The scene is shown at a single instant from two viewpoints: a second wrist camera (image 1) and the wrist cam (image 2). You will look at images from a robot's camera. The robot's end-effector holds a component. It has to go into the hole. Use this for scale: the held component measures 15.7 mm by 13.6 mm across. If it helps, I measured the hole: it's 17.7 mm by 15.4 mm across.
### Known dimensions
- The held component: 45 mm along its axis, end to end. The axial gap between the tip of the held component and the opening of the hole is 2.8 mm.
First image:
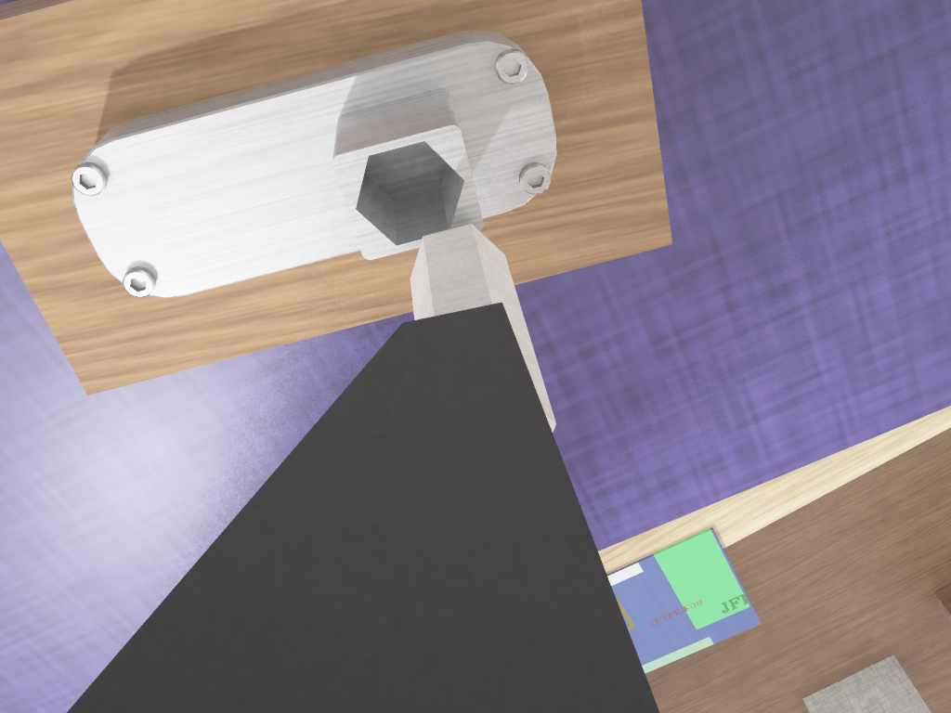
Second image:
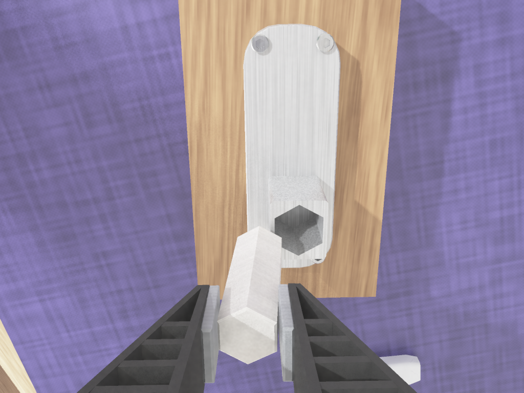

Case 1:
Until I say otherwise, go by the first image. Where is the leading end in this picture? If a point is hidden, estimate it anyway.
(457, 265)
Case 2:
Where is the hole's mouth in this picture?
(410, 194)
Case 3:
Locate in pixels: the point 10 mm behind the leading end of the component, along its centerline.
(463, 296)
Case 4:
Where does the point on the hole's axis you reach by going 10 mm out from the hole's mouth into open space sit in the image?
(412, 217)
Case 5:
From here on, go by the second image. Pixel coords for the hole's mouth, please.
(298, 230)
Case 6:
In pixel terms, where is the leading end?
(259, 247)
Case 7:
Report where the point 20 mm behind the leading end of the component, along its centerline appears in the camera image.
(255, 281)
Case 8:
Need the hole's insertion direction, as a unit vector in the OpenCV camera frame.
[-0.01, -0.36, 0.93]
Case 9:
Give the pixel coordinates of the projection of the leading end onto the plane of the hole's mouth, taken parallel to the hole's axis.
(259, 243)
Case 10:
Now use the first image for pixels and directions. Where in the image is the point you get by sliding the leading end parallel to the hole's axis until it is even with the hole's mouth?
(455, 258)
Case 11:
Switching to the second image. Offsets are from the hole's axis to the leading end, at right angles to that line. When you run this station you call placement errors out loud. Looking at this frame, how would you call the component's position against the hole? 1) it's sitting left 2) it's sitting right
1
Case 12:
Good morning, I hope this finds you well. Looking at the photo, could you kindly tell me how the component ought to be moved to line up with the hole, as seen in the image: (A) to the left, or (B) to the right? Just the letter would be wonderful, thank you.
B
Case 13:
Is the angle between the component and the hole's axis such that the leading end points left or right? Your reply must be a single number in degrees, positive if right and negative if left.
4
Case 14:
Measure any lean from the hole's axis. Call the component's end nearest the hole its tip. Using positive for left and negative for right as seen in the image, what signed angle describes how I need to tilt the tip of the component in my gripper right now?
4°
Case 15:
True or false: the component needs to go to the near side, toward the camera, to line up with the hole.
True
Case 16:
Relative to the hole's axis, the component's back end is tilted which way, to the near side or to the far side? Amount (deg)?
1° to the near side
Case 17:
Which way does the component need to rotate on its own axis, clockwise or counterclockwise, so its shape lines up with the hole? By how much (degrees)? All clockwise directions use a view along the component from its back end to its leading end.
0°
